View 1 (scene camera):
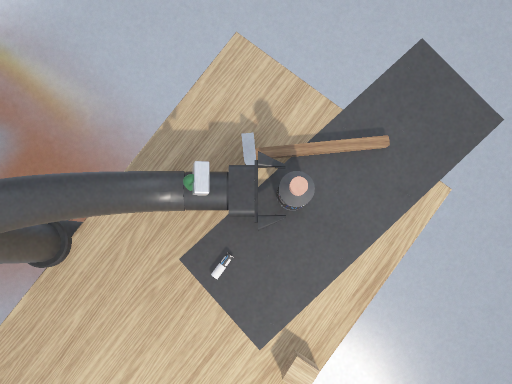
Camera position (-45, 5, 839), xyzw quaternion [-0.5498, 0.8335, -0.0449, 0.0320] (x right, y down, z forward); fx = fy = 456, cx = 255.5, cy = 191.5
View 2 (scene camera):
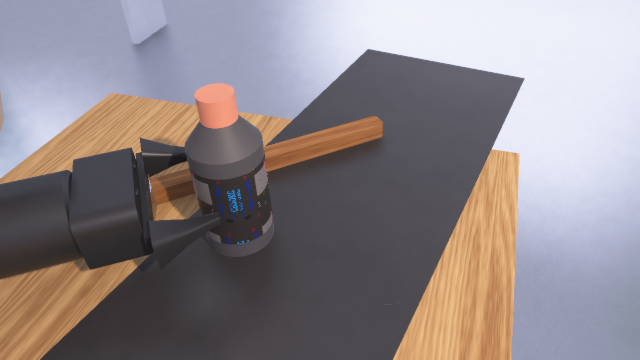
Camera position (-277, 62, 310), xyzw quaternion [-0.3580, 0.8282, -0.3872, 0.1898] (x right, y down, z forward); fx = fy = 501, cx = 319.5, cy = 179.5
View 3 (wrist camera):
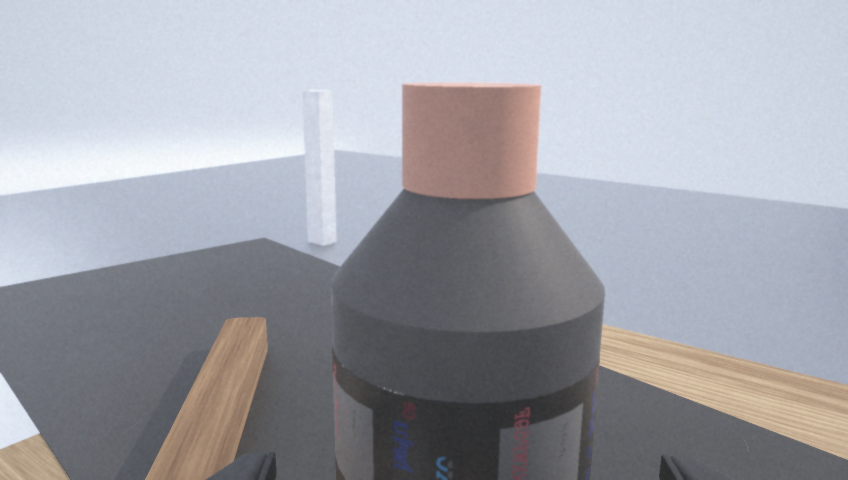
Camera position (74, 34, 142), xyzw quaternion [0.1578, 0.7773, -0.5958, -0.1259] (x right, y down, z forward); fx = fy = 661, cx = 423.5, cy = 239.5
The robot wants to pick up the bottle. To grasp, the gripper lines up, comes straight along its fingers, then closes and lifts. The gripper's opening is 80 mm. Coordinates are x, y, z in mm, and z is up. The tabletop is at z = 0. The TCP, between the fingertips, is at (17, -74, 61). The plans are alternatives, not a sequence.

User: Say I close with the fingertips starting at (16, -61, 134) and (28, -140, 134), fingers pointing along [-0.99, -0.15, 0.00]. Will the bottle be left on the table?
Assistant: Yes

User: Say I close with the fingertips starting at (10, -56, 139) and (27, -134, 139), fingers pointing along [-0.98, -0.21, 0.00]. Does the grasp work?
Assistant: No.

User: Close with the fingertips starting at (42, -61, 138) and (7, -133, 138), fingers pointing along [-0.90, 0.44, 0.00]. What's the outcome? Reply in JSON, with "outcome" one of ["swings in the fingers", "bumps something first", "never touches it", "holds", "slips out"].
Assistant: {"outcome": "never touches it"}

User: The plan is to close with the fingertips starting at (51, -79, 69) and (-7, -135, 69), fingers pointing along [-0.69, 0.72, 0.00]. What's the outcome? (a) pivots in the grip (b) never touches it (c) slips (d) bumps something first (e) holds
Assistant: c

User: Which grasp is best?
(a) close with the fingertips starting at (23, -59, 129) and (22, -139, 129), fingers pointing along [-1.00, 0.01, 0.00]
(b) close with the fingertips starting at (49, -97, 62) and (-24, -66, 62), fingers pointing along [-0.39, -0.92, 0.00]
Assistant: (b)

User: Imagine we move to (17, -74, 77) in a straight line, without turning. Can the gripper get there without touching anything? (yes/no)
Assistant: yes

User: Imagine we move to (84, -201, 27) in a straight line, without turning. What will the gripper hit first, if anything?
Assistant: The bottle
